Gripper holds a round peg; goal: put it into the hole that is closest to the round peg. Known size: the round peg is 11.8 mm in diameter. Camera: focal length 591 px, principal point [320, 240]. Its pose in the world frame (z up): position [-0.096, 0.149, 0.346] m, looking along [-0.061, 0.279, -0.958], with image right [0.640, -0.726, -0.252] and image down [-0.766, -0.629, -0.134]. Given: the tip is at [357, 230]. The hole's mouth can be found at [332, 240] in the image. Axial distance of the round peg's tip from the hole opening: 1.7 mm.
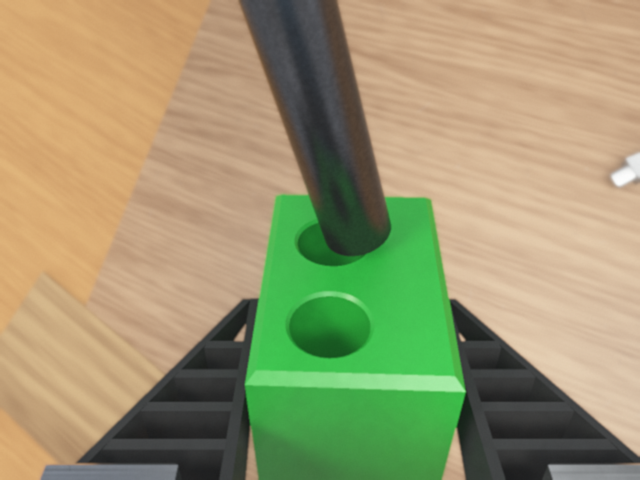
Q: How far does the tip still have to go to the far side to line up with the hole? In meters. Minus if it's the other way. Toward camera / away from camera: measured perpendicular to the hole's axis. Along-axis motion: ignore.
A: -0.001
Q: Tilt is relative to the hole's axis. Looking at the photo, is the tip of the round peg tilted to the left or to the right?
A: To the right.
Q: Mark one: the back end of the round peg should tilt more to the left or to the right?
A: right
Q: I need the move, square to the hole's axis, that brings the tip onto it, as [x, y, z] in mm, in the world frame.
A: [-3.0, 2.7, 1.4]
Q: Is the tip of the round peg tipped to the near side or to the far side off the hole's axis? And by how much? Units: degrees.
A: 6.5 deg to the far side
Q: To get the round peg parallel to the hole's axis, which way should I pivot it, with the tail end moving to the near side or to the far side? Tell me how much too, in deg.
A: 6.5 deg to the far side
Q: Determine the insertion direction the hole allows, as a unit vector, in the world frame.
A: [-0.62, -0.30, -0.72]
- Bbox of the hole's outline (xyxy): [297, 218, 367, 264]
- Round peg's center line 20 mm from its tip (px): [330, 138]
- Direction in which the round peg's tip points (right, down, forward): [0.25, 0.67, 0.70]
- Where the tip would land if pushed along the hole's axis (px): [357, 238]
